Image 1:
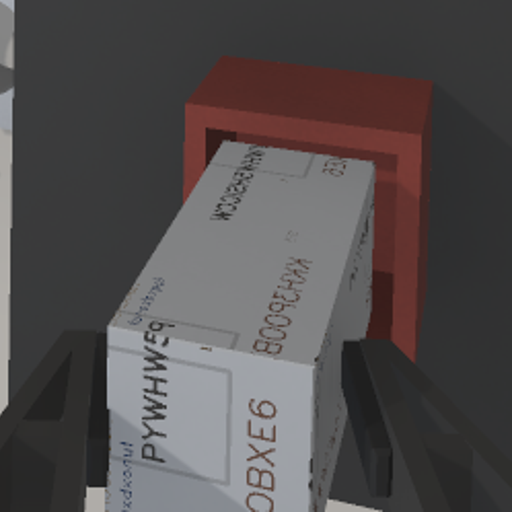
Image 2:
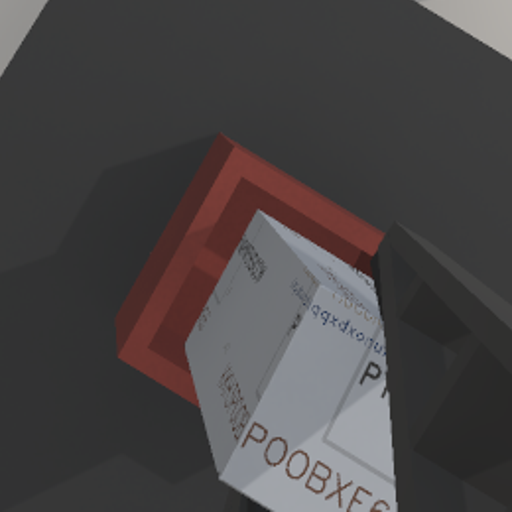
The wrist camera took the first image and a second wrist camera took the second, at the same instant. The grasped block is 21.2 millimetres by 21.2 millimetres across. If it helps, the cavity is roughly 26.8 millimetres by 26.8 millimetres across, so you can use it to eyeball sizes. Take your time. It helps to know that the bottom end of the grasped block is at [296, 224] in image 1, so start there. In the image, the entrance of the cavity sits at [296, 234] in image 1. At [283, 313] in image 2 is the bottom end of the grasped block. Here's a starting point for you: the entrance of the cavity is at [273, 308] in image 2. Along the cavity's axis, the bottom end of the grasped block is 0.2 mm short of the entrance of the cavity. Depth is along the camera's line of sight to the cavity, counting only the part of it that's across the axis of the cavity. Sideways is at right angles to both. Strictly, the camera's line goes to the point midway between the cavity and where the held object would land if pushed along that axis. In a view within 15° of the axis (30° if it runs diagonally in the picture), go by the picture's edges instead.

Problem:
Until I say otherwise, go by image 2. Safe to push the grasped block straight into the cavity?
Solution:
Yes. It's lined up and straight, so slide it straight in.
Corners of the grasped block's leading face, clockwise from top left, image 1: [224, 139], [375, 161], [370, 312], [220, 285]
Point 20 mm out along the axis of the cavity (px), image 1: [268, 307]
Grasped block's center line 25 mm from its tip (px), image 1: [259, 317]
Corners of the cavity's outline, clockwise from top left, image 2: [241, 176], [395, 270], [307, 445], [147, 347]
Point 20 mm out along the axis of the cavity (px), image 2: [296, 345]
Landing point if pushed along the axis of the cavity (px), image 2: [282, 313]
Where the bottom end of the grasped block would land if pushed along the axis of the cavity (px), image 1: [296, 224]
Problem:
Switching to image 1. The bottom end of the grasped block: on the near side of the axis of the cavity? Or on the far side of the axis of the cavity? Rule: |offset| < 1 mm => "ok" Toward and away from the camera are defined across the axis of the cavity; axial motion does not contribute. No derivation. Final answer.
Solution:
Near side
